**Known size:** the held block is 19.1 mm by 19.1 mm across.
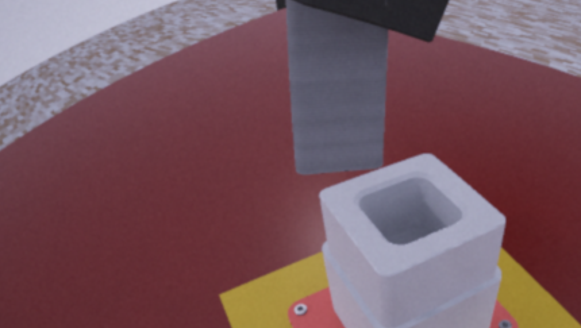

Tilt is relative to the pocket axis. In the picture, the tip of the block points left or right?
left
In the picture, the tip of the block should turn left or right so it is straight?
right
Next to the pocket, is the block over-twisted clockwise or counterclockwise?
clockwise
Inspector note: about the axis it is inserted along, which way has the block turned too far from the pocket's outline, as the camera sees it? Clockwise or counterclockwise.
clockwise
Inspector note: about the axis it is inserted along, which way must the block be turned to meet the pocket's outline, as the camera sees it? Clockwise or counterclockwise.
counterclockwise
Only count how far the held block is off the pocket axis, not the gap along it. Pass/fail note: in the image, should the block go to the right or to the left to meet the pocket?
To the right
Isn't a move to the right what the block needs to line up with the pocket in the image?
Yes
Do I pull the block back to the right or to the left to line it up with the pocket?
right
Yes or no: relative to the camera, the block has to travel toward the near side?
No
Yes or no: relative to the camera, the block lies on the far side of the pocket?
No
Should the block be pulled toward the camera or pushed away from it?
pushed
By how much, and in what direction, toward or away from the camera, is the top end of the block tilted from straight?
3.7° away from the camera
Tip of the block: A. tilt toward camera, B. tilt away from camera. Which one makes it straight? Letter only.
B
